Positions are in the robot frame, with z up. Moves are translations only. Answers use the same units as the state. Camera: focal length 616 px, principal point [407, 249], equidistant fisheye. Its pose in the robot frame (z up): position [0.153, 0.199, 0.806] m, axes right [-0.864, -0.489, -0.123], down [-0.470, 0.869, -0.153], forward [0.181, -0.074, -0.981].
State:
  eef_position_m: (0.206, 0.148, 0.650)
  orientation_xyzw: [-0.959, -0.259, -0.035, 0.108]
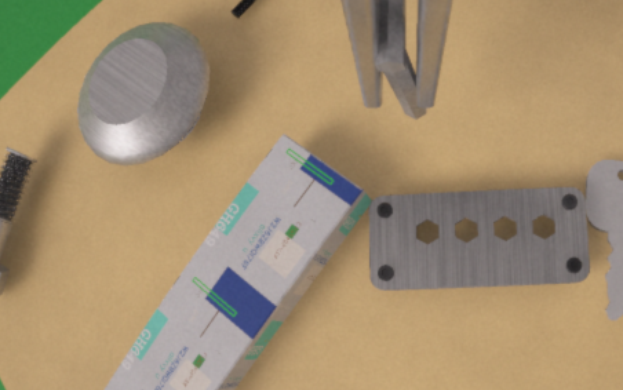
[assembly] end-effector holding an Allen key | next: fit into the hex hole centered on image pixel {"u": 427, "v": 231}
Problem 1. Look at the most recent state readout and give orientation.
[-0.959, -0.259, -0.035, 0.108]
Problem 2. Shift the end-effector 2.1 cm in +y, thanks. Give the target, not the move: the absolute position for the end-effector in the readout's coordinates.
(0.206, 0.169, 0.650)
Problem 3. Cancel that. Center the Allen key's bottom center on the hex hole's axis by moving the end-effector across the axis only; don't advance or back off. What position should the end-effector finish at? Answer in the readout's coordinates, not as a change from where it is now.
(0.187, 0.178, 0.650)
